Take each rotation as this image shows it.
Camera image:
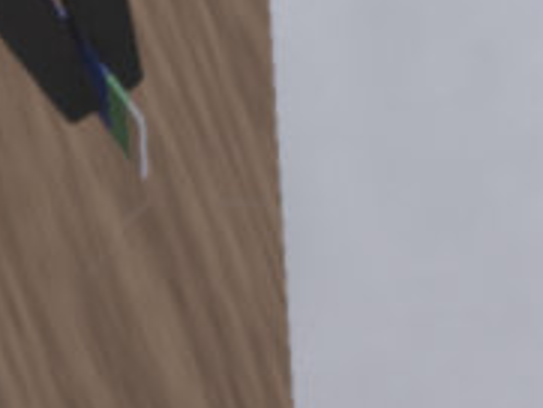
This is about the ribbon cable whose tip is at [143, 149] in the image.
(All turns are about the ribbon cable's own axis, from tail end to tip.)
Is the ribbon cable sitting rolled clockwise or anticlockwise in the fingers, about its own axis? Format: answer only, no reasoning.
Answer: clockwise
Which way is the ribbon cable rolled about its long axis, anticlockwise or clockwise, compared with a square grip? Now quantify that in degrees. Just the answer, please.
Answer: 5° clockwise
